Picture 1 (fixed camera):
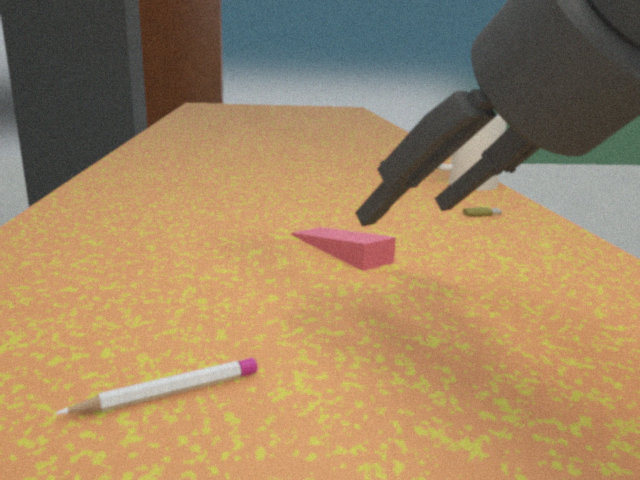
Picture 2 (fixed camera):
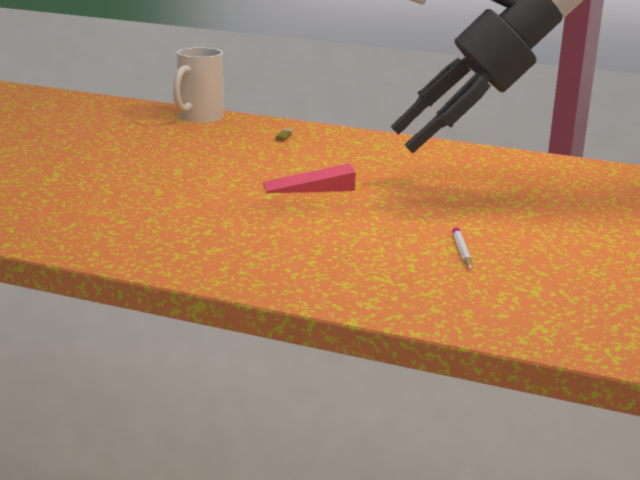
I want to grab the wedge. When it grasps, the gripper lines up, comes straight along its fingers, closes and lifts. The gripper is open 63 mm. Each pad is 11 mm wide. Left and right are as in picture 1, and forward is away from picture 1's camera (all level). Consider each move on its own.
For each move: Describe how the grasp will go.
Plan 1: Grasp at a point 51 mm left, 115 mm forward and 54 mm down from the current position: It's held firmly, and lifts cleanly.
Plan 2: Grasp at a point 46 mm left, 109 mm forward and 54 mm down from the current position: It's held firmly, and lifts cleanly.
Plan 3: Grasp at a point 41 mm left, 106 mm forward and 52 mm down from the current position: It's held firmly, and lifts cleanly.
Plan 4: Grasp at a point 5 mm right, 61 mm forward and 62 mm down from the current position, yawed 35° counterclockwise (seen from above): A finger hits the table on the way in.
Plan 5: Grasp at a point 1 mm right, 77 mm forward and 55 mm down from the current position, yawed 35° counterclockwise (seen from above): A finger catches its edge, and pushes it aside.
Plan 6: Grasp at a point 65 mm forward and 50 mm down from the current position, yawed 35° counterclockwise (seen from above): It slips out as the fingers close.
